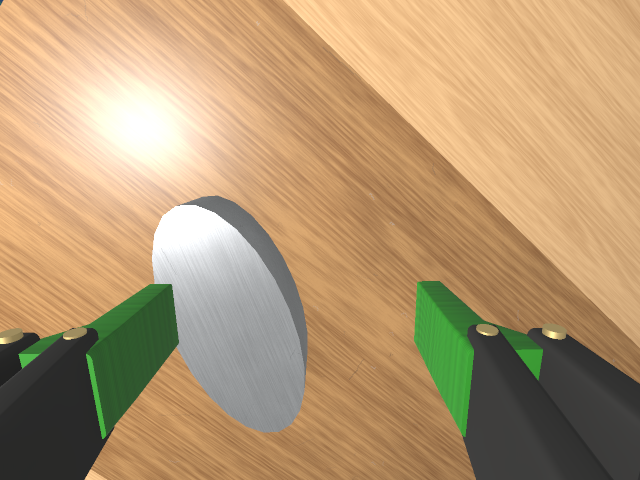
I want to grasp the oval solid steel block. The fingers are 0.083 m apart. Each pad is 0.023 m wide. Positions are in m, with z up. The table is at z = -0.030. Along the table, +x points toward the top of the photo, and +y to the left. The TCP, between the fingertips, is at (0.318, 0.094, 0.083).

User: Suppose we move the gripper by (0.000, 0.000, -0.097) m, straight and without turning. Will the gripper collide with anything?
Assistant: Yes

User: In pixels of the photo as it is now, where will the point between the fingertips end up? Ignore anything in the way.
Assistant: (307, 244)

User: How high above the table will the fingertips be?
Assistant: 0.017 m

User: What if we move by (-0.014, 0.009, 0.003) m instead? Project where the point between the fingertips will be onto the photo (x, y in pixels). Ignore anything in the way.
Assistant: (268, 353)

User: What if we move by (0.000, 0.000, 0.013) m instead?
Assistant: (292, 331)
